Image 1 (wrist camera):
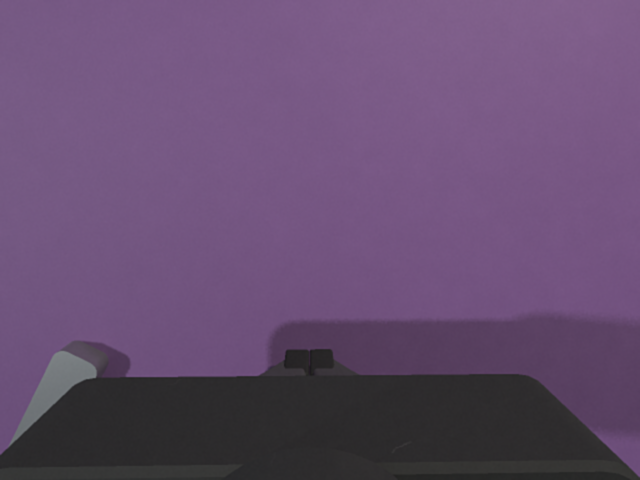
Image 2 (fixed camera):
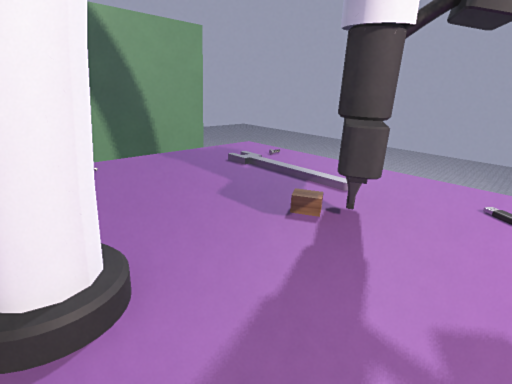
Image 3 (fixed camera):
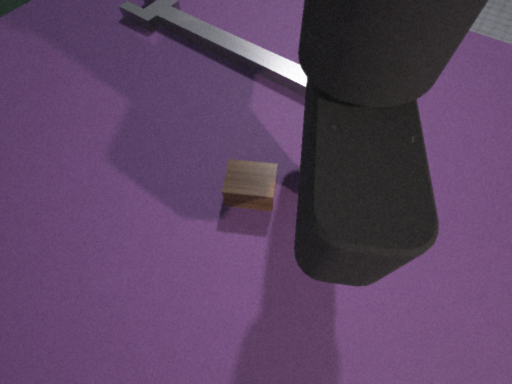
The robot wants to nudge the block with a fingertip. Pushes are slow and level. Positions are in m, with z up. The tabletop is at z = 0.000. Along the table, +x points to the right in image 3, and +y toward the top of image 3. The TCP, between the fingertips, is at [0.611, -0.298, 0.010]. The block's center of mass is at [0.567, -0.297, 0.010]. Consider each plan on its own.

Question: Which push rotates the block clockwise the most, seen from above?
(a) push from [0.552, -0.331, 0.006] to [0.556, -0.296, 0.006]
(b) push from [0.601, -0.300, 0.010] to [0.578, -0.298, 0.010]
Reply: (a)

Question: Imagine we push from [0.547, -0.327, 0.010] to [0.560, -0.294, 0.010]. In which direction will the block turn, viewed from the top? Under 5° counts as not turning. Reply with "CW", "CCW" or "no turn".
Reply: CW

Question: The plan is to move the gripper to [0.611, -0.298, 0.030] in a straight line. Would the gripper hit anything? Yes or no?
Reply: No
